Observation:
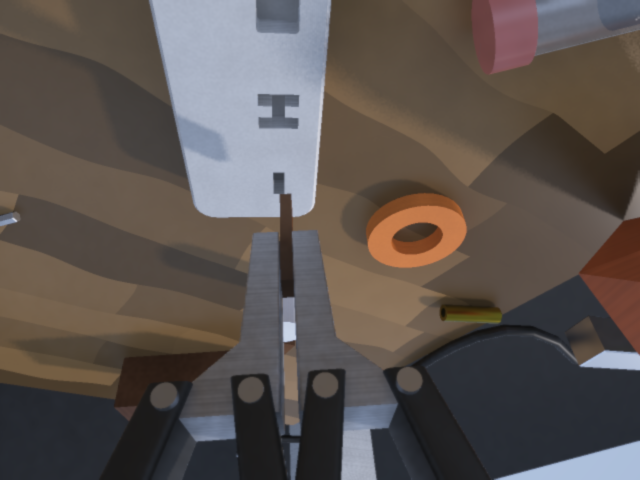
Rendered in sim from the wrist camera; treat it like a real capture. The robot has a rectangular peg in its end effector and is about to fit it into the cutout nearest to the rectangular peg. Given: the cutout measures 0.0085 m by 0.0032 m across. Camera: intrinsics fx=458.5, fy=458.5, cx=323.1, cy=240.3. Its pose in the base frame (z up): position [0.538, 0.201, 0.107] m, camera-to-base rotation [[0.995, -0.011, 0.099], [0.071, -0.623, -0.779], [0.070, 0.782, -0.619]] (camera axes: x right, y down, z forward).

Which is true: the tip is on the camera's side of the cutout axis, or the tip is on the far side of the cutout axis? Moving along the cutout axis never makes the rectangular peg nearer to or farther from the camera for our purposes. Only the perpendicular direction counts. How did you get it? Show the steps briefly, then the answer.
Tip at (286, 204), cutout at (278, 183)
Gap along the axis ≈ 10.1 mm
Pushed straight in, it lands at (285, 177)
Its miss has a component of 5.7 px towards the camera
Scale that way ≈ 2.58 px/mm
Offset = 5.7 / 2.58 = 2.2 mm
Final answer: camera's side
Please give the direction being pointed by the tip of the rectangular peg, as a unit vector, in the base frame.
[0.01, 0.04, -1.00]
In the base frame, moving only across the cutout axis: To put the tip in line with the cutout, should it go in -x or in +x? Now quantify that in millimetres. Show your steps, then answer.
Move right ≈ -1.9 mm, along [1.00, 0.02, 0.00]
Move away from the camera ≈ 2.2 mm, along [0.02, -1.00, 0.00]
x: -1.9 × 1.0 + 2.2 × 0.02 = -1.9 mm
Final answer: 1.9 mm -x
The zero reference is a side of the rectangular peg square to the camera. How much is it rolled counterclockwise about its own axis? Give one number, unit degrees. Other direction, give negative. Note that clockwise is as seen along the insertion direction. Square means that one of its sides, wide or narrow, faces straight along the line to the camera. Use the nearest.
2
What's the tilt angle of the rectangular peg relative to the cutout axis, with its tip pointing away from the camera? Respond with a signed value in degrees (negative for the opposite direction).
-2
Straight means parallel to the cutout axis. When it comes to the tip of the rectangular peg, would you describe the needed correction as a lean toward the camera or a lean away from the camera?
Away
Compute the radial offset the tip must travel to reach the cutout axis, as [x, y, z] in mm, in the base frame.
[-1.9, -2.2, 0.0]
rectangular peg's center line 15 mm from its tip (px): (287, 250)
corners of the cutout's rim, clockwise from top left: (273, 172), (284, 172), (284, 194), (273, 194)
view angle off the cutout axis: 44°
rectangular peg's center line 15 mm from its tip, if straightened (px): (287, 249)
